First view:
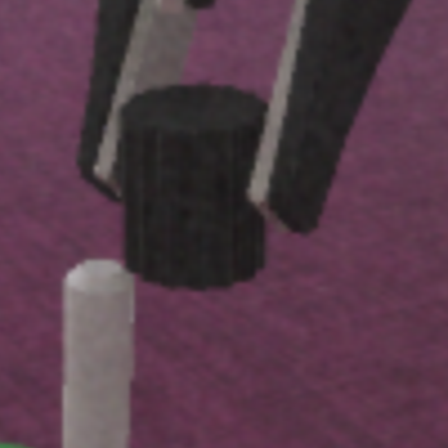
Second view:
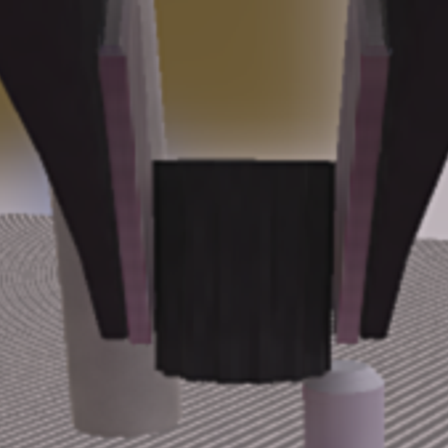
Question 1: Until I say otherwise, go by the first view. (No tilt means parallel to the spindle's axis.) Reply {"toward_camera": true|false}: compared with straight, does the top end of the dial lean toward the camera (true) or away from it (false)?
{"toward_camera": true}
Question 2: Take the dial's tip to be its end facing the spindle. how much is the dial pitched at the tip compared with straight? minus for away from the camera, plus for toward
-3°
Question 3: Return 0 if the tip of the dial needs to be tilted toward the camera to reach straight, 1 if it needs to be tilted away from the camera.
0
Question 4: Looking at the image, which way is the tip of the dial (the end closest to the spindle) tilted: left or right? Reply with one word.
right
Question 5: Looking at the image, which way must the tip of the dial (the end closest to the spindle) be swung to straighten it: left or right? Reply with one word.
left
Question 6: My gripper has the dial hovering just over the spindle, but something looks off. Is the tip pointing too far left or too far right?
Too far right.
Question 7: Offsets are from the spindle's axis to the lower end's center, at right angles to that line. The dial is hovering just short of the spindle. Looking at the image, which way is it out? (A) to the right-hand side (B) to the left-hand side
A
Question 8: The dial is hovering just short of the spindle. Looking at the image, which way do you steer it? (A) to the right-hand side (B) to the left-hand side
B
